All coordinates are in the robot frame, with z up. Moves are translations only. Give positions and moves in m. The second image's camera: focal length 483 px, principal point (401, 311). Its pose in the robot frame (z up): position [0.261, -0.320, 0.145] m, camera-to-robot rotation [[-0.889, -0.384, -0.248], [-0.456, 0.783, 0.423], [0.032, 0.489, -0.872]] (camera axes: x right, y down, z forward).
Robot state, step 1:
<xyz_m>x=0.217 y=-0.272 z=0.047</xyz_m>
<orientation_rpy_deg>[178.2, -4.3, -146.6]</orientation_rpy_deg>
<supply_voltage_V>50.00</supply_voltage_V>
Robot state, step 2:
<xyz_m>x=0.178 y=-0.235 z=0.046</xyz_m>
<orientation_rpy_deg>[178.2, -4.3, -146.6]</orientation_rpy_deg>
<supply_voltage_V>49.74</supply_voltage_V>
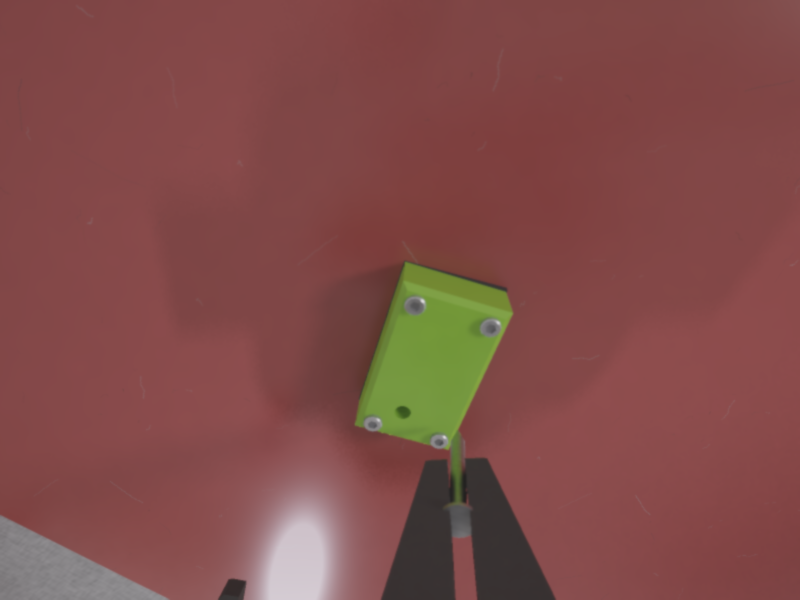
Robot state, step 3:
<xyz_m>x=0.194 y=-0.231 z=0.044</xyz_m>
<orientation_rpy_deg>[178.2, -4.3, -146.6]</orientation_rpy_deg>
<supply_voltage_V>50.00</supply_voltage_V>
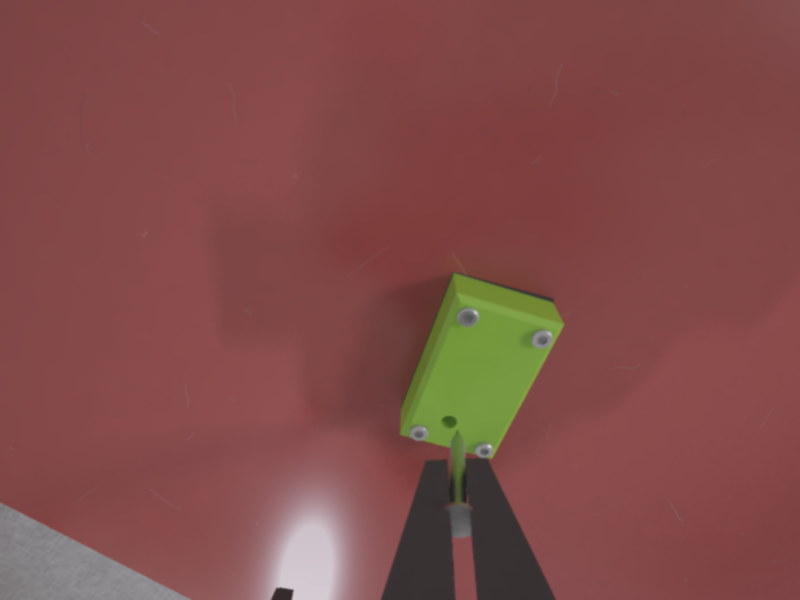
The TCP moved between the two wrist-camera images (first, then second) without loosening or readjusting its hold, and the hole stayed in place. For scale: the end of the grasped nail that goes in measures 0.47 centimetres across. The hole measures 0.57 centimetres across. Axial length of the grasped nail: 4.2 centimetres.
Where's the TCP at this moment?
x=0.194 y=-0.231 z=0.044

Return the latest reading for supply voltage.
50.00 V

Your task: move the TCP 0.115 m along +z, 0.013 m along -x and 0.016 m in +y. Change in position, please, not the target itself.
x=-0.013 y=0.016 z=0.115

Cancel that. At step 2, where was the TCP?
x=0.178 y=-0.235 z=0.046
